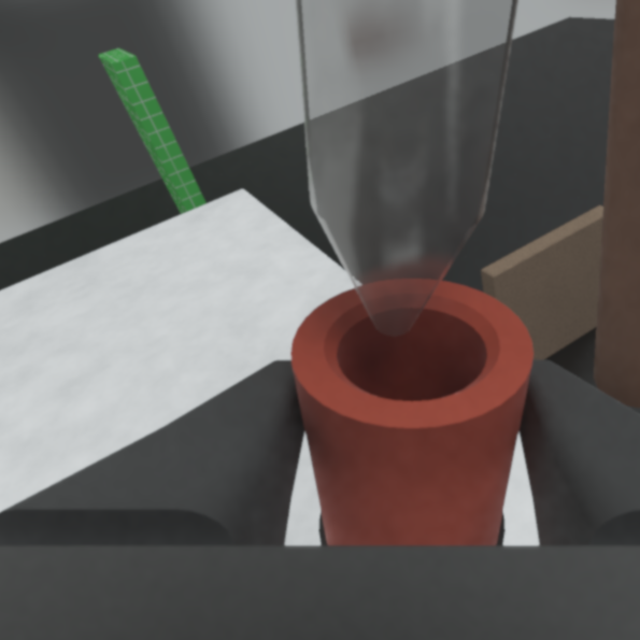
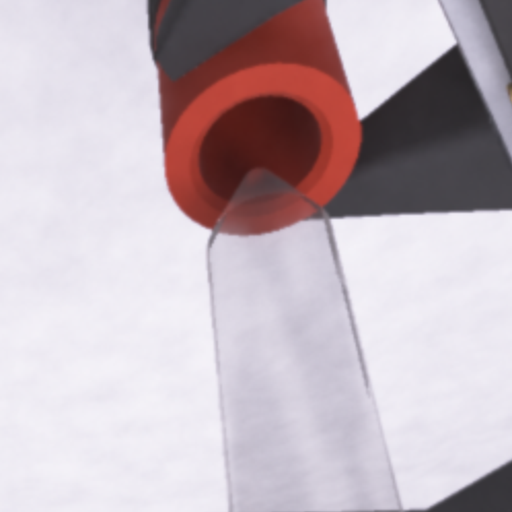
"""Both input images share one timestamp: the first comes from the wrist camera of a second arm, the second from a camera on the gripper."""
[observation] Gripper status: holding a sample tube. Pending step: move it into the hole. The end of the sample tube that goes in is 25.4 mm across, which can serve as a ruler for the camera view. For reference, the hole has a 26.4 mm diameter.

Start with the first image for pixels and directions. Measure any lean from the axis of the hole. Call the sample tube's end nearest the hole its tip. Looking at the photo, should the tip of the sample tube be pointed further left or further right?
It should be pointed further right.

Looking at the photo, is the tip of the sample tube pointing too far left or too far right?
It's pointing too far left.

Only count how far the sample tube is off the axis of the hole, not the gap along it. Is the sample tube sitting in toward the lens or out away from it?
out

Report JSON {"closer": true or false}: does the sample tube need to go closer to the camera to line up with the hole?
{"closer": true}

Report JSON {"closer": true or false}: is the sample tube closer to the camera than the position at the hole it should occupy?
{"closer": false}

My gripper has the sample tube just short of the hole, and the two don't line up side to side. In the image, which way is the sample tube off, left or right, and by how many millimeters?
Left, 3.3 mm

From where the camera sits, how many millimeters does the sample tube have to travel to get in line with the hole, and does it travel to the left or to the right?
3.3 mm, to the right

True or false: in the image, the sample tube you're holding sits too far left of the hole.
True
